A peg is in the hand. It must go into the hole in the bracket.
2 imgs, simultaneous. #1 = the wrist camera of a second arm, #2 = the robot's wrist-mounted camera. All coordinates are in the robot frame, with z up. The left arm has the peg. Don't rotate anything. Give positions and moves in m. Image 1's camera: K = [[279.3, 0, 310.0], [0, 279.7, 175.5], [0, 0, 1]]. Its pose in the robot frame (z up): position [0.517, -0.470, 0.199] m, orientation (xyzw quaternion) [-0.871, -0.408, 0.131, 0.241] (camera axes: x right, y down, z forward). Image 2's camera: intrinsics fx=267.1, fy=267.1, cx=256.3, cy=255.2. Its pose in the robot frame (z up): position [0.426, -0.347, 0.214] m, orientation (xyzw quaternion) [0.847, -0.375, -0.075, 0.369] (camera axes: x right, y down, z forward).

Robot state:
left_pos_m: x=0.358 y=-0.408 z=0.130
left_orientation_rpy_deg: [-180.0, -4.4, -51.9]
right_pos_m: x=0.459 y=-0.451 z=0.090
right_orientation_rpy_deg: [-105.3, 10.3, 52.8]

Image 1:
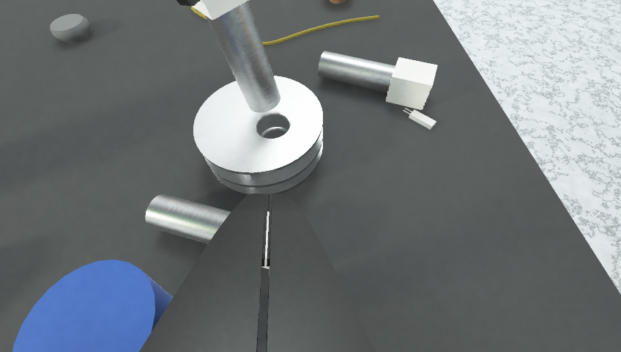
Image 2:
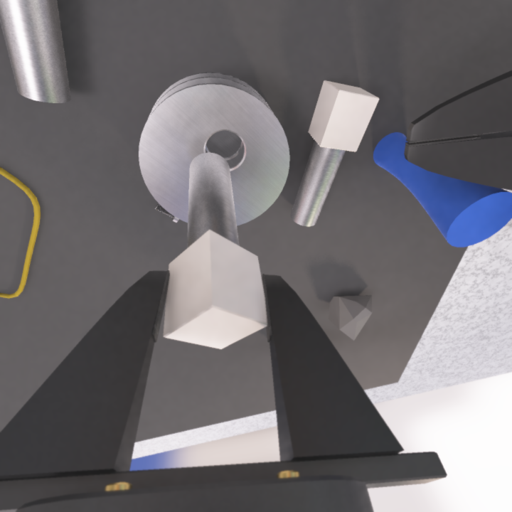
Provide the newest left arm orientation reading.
[-180.0, -4.4, -51.9]
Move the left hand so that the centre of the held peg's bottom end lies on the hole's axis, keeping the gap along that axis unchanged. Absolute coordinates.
x=0.370 y=-0.411 z=0.130
